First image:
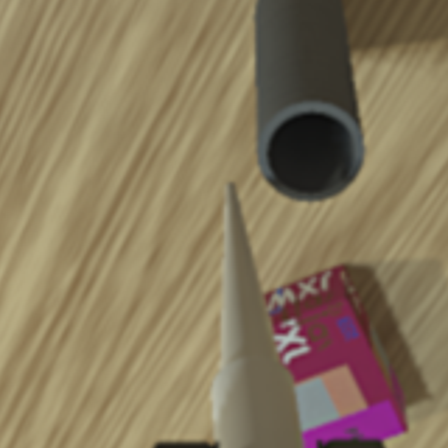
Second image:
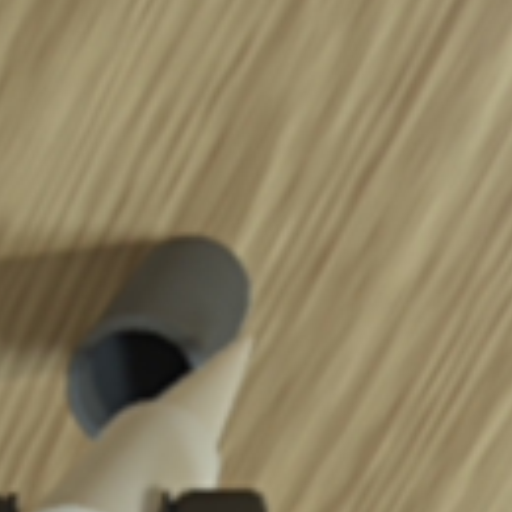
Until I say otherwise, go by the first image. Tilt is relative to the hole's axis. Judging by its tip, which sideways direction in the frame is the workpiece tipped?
Left
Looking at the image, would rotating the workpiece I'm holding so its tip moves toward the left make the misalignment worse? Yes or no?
Yes
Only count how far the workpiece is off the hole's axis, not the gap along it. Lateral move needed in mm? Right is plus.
13.0 mm
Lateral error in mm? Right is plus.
-13.0 mm
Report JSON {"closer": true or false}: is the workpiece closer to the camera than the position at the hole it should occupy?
{"closer": false}
